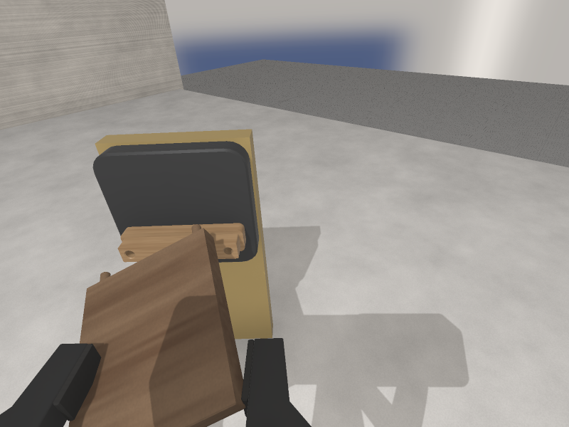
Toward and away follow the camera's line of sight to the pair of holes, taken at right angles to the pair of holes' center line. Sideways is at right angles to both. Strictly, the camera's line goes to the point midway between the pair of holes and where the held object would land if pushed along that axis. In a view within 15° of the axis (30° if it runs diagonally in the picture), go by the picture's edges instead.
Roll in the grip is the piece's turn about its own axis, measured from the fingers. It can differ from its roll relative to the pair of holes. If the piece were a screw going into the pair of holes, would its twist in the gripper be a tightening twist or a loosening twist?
It would be a loosening twist of 18 degrees.
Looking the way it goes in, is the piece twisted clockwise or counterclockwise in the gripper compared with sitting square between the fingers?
It's twisted counterclockwise in the gripper.
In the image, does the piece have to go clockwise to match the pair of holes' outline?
Yes.
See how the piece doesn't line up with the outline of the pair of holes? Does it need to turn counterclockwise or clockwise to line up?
clockwise
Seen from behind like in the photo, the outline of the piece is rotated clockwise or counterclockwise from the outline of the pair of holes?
counterclockwise
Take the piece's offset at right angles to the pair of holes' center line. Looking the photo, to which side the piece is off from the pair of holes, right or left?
Left
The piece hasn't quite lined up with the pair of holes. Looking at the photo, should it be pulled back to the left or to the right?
It should be pulled back to the right.
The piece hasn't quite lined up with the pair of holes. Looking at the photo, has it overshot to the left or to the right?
It has overshot to the left.
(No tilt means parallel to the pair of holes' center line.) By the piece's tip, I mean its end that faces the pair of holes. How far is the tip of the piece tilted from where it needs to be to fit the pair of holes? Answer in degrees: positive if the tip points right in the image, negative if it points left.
-22°
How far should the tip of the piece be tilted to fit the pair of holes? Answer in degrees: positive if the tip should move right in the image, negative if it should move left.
+22°
